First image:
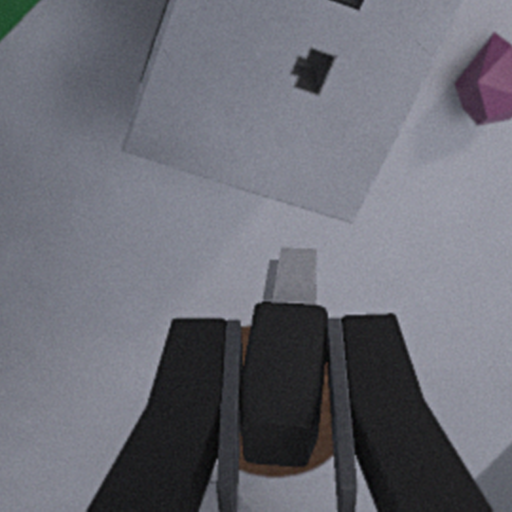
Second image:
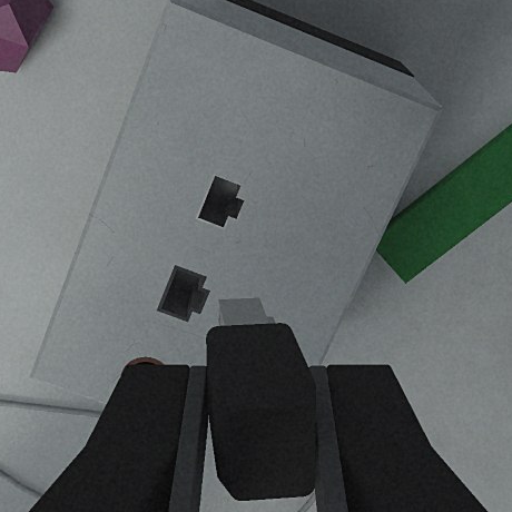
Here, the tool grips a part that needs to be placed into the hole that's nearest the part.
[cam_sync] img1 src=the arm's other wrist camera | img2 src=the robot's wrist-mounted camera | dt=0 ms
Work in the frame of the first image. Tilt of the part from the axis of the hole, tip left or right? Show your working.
Tip at (299, 270)
30 mm back along its center line: (282, 396)
If it were straight, that would be at (304, 385)
The difference has a component of 23.8 px left
At about 6.28 px/mm, that's 23.8 / 6.28 = 3.8 mm
Its tail end leans asin(3.8 / 30) = 7° that way, so its tip points right
So: right
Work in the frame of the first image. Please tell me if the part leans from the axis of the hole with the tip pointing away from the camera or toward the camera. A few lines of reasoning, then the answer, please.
If it were straight, the part would be seen about 38° from end-on
It's seen about 44° from end-on
Its tail end leans 44 - 38 = 6° away from the camera, so its tip points toward the camera
So: toward
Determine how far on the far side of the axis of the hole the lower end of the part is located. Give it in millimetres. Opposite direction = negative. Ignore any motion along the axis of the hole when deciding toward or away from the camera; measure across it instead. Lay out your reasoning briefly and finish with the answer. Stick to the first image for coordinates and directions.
The first image: tip at (299, 270), hole at (314, 71)
The second image: tip at (239, 332), hole at (219, 201)
Let g be the gap along the axis, d the offset away from the first image's camera, and s the offset to the right in the first image
s ≈ -6.9 mm
In the first image it looks 36.4 mm out along the axis: 0.43 g + 0.9 d + 0.03 s = 36.4
In the second image it looks 20.5 mm out along the axis: 0.31 g - 0.93 d + 0.2 s = 20.5
Solving: g = 79.2 mm, d = 2.9 mm
So: 2.9
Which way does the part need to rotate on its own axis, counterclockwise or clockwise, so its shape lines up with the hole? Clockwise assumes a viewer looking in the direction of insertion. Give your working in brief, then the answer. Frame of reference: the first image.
Across its tip, its midline runs from (275, 268) to (322, 271)
Matched to the hole, that would run from (277, 262) to (321, 277)
So it's rolled about 22° counterclockwise
So: clockwise
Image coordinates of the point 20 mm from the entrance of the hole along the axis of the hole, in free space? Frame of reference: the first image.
(319, 106)
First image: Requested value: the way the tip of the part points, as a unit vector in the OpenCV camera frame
[0.13, -0.49, 0.86]
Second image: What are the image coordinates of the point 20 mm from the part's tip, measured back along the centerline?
(253, 383)
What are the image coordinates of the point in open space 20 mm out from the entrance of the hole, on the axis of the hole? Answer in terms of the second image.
(215, 228)
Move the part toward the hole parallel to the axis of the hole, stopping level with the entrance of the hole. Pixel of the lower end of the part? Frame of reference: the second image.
(246, 188)
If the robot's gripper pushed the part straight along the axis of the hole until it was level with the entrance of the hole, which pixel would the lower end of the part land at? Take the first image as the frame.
(289, 84)
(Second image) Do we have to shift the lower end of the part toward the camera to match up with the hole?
no
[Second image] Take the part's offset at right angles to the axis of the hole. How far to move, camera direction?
4.1 mm away from the camera.
